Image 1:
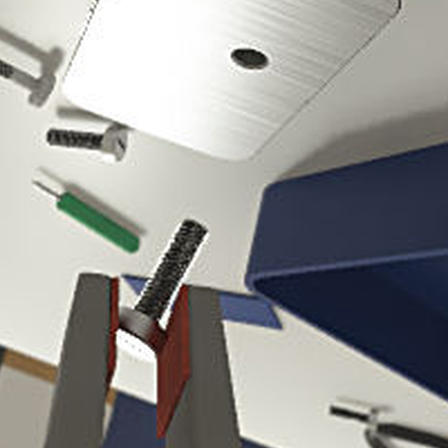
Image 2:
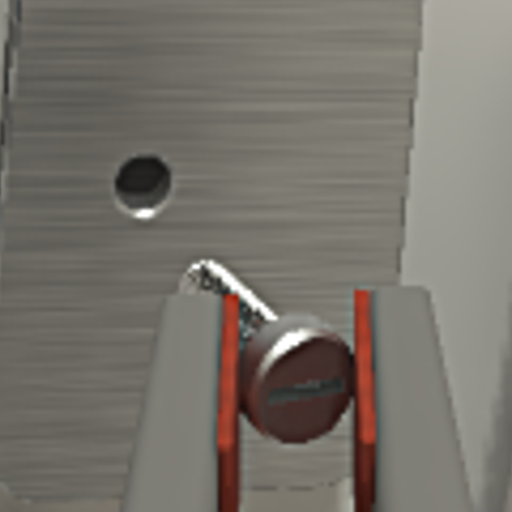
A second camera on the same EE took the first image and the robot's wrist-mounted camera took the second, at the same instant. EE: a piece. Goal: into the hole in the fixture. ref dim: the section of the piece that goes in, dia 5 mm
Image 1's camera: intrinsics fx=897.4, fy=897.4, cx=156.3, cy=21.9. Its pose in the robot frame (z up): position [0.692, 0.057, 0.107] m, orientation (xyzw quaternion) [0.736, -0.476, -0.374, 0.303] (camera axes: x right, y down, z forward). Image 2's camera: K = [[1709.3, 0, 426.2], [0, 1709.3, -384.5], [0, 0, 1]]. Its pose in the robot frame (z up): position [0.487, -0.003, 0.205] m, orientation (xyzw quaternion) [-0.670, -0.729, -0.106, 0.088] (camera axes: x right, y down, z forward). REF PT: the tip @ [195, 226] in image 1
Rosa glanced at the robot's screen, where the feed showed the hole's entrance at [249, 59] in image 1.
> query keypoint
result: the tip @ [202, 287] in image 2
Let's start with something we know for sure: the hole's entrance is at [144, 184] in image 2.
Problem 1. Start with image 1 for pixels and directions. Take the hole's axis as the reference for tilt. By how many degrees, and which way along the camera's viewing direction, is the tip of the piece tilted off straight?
2° away from the camera
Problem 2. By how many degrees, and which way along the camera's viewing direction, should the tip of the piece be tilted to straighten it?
2° toward the camera
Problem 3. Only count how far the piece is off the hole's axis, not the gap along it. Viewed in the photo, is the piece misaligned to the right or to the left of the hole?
Left
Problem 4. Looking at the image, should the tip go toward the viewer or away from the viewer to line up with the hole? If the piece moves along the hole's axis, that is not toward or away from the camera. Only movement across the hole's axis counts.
toward
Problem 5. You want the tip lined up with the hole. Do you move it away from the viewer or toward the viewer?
toward
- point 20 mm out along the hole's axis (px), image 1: [226, 153]
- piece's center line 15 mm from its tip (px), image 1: [153, 304]
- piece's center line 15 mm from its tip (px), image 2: [270, 354]
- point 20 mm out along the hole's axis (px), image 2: [166, 257]
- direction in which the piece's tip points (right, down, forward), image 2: [-0.49, -0.03, 0.87]
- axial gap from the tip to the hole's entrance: 33.4 mm
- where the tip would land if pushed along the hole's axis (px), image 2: [158, 161]
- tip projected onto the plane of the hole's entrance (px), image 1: [238, 62]
